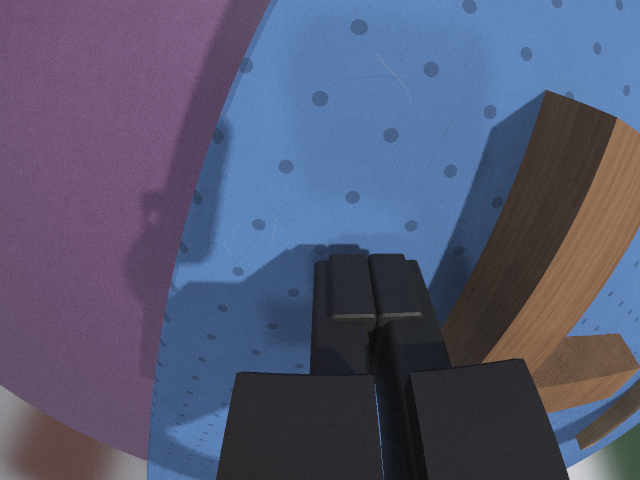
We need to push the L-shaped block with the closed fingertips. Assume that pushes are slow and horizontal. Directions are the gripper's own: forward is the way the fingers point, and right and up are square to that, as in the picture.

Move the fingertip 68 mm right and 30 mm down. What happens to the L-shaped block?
It slides along with almost no turn.

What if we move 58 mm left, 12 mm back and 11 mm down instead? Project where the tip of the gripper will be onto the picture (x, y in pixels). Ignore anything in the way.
[161, 343]

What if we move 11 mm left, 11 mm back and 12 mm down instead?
[323, 354]

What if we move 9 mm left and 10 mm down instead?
[329, 318]

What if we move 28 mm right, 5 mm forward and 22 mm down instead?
[438, 328]

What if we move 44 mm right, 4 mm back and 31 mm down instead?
[478, 358]

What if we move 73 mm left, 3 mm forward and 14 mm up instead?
[112, 243]
